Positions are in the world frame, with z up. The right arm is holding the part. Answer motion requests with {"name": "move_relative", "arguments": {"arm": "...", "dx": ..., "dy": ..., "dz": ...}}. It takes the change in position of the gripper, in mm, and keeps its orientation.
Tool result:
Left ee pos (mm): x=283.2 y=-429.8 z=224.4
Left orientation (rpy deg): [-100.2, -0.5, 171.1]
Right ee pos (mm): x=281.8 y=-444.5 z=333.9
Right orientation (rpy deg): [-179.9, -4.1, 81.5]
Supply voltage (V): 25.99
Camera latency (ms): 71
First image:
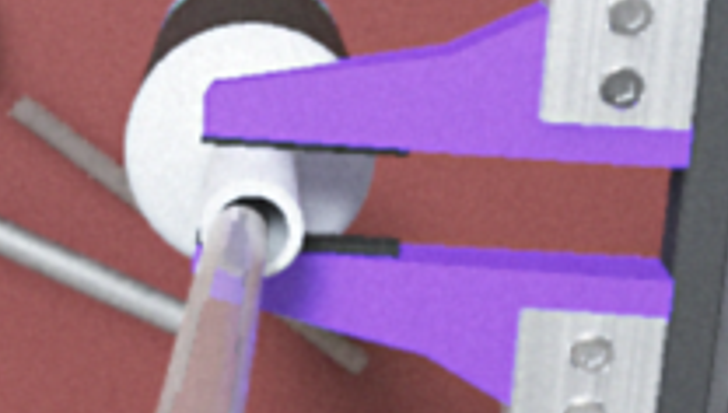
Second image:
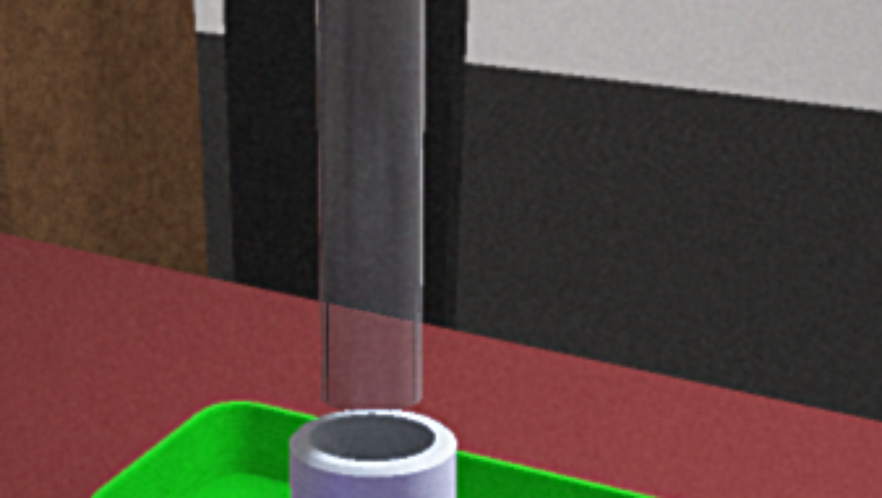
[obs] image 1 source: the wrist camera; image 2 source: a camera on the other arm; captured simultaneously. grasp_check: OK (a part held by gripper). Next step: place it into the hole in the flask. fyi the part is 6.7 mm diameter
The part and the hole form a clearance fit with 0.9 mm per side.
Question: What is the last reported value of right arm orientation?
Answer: [-179.9, -4.1, 81.5]

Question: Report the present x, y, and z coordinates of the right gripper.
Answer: x=281.8 y=-444.5 z=333.9
